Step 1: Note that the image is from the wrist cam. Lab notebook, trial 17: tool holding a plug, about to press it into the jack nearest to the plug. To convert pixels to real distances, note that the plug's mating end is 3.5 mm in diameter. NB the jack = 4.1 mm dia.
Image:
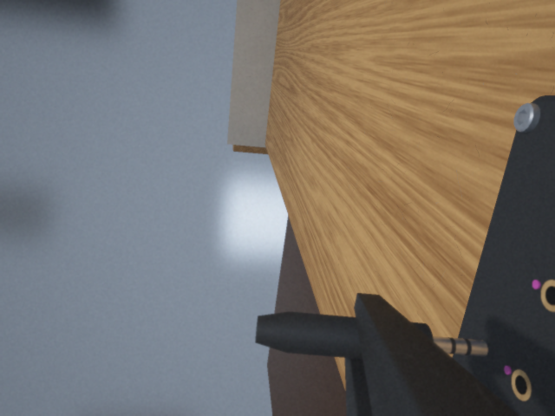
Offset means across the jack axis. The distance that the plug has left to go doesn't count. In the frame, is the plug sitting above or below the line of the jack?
Above
